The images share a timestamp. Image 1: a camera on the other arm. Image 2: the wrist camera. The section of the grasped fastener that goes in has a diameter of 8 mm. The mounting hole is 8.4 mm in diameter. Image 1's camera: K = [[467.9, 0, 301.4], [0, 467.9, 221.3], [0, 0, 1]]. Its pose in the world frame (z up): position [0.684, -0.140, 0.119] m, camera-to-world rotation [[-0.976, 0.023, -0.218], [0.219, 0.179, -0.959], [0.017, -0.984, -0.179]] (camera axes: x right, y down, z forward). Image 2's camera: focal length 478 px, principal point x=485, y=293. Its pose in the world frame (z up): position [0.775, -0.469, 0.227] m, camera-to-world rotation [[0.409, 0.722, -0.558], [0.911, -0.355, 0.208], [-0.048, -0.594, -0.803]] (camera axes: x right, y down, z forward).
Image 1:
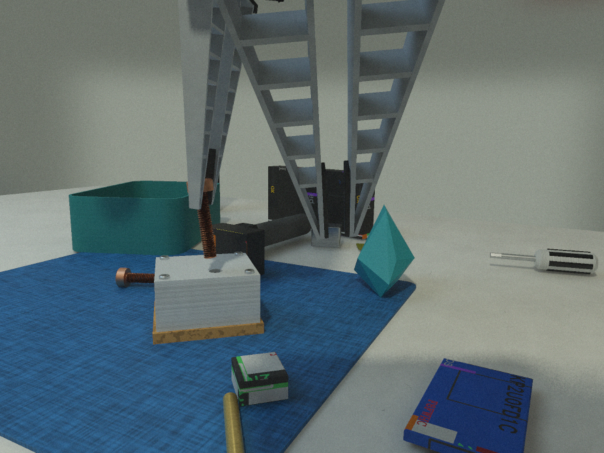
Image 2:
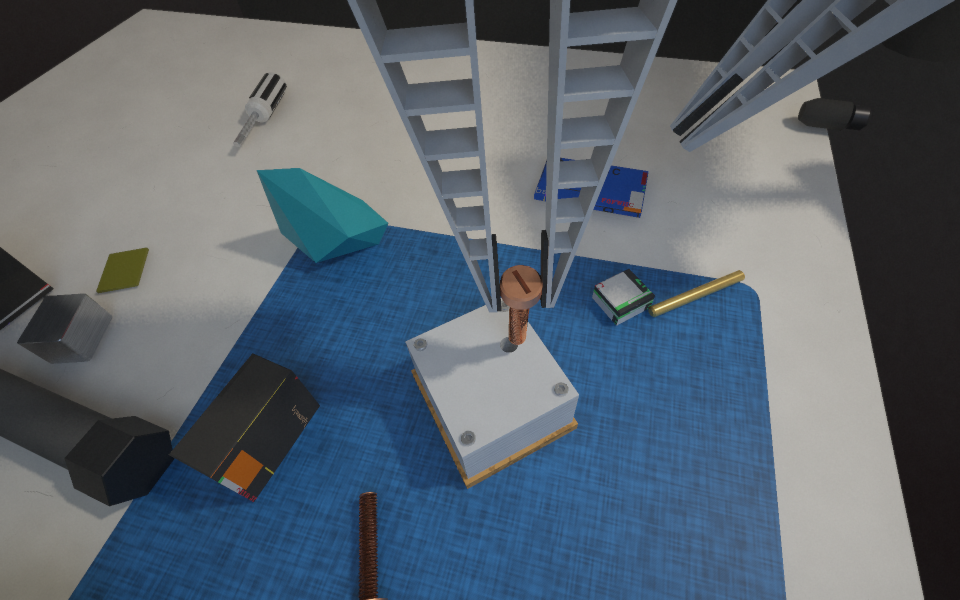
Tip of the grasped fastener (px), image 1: x=210, y=257
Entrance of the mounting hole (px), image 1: x=215, y=270
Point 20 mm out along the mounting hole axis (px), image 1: x=215, y=239
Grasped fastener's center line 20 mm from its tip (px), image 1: x=205, y=224
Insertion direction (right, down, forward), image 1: [-0.02, 0.98, 0.18]
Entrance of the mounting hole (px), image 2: x=508, y=344
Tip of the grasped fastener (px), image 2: x=517, y=337
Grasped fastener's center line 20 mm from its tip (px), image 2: x=518, y=316
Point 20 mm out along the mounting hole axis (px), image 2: x=508, y=320
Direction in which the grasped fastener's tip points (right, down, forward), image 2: [0.02, 0.50, 0.87]
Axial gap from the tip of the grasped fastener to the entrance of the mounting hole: 9.5 mm
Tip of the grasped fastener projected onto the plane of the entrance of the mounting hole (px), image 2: x=517, y=348
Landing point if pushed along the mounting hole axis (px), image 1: x=210, y=272

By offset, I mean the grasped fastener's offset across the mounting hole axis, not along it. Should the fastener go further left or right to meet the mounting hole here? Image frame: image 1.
right

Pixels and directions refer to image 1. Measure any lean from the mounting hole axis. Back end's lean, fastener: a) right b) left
b

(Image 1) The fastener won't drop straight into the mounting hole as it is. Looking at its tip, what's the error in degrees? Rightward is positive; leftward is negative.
+6.8°

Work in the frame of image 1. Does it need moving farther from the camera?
Yes.

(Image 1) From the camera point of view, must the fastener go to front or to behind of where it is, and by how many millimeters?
To behind, 2.6 mm
